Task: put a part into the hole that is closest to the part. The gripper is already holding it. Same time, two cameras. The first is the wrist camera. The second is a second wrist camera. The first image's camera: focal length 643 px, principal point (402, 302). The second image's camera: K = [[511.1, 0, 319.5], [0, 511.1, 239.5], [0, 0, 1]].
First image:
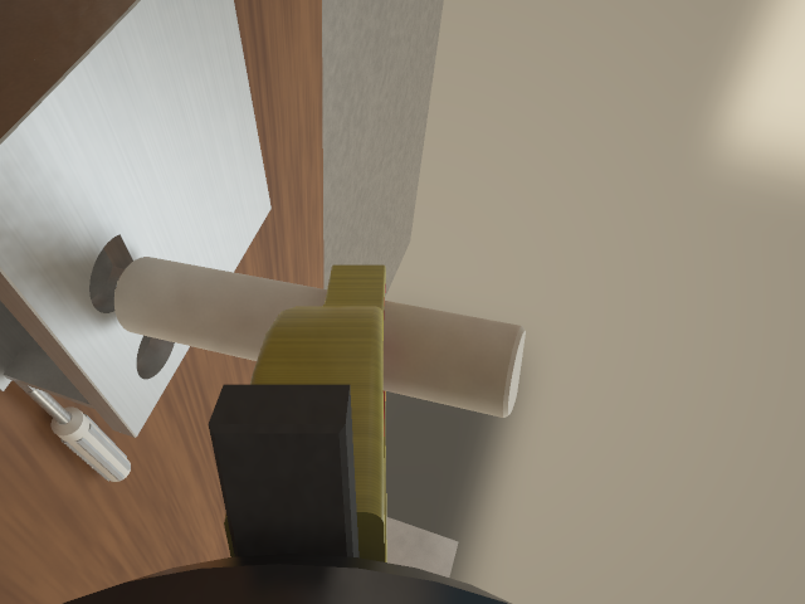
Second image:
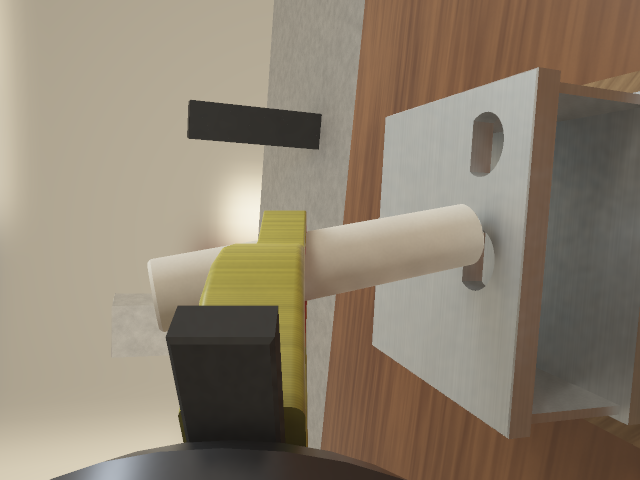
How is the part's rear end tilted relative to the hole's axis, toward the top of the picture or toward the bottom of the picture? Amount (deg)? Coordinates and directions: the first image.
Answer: Up, 5 degrees

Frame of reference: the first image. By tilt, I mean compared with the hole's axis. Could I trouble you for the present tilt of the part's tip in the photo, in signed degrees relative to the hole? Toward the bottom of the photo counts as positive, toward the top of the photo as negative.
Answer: +5°

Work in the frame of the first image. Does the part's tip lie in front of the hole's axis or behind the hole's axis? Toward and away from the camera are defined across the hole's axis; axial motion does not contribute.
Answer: Behind

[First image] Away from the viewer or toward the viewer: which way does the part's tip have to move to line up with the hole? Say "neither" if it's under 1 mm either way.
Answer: Toward

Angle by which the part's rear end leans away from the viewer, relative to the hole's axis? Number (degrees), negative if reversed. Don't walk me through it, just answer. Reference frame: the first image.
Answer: -10

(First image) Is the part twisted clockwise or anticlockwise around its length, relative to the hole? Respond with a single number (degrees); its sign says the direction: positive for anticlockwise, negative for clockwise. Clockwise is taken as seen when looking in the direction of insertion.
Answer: -35

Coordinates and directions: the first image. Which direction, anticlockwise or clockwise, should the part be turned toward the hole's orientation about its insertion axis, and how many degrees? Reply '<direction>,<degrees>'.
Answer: anticlockwise,35
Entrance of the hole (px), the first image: (117, 273)
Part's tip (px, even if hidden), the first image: (139, 294)
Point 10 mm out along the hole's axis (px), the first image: (154, 285)
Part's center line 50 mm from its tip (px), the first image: (319, 331)
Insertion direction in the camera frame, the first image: [-0.95, -0.29, 0.13]
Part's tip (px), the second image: (466, 233)
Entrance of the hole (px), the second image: (474, 258)
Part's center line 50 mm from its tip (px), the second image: (317, 263)
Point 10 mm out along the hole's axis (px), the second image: (447, 258)
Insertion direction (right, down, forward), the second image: [0.95, 0.03, 0.31]
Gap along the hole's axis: 3.3 mm
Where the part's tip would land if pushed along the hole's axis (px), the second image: (475, 234)
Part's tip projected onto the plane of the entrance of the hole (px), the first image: (128, 290)

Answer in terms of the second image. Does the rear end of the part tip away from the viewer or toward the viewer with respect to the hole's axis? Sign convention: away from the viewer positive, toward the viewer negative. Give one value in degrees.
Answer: +1
